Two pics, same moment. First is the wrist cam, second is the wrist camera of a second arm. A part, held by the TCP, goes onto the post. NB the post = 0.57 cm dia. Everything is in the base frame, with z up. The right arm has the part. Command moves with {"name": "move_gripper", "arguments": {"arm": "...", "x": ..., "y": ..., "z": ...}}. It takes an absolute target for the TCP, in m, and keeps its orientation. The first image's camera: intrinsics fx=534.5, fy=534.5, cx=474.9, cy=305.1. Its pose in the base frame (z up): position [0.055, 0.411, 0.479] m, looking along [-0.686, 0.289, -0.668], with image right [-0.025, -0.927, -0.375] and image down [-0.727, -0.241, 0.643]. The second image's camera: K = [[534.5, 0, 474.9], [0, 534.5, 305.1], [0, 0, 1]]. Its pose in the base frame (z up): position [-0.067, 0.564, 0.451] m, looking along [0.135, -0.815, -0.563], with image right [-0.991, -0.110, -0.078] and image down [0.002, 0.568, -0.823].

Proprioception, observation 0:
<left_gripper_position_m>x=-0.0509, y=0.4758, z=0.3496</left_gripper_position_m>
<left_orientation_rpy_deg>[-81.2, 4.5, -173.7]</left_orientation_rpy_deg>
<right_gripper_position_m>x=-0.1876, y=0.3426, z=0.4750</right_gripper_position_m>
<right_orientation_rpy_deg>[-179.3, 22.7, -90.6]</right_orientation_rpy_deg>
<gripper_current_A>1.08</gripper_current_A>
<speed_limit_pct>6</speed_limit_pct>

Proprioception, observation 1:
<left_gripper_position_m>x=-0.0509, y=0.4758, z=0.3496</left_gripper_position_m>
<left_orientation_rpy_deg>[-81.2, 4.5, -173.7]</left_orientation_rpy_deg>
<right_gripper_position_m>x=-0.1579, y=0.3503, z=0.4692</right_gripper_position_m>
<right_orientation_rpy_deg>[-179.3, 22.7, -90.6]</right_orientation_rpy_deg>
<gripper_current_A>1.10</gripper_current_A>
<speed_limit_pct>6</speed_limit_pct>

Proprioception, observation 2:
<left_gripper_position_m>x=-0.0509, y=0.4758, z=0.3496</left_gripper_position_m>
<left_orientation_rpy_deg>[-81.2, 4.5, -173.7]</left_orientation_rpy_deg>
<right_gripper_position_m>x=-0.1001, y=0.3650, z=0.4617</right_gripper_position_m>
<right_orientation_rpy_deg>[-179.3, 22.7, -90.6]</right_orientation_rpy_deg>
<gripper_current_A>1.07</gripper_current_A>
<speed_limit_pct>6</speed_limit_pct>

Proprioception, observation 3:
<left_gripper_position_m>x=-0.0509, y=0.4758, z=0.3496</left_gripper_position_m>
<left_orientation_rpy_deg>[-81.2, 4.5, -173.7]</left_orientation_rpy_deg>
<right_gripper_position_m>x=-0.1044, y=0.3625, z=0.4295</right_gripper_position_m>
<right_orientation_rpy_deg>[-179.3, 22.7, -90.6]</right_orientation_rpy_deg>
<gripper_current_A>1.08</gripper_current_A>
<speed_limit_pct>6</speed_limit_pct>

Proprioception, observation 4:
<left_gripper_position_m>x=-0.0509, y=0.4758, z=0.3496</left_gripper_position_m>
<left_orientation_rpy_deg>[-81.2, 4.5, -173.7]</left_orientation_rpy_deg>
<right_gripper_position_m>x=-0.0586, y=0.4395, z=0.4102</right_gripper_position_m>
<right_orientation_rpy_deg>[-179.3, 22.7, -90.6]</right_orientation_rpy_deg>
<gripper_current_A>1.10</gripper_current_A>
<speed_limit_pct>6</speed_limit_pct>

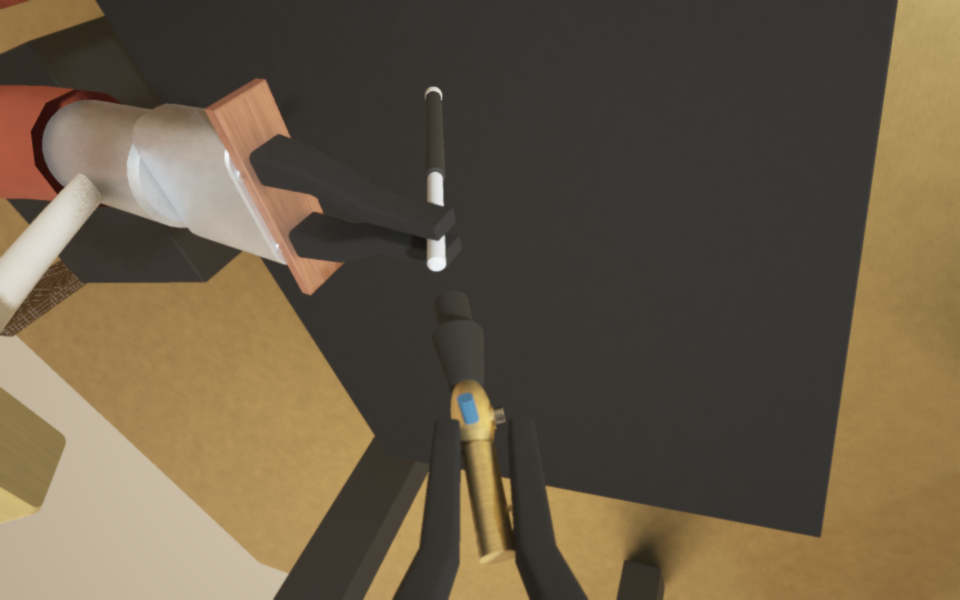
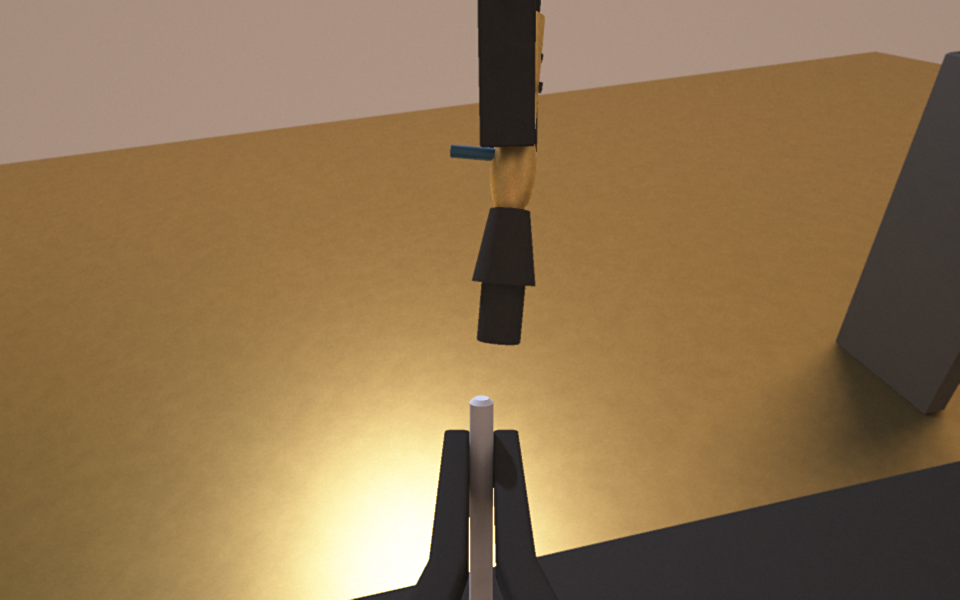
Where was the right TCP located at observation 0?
x=-0.1876, y=0.3426, z=0.4750
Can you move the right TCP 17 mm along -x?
{"name": "move_gripper", "arguments": {"arm": "right", "x": -0.0756, "y": 0.4395, "z": 0.4102}}
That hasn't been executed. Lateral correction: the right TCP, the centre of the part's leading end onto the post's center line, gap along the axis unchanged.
{"name": "move_gripper", "arguments": {"arm": "right", "x": -0.0551, "y": 0.4430, "z": 0.4120}}
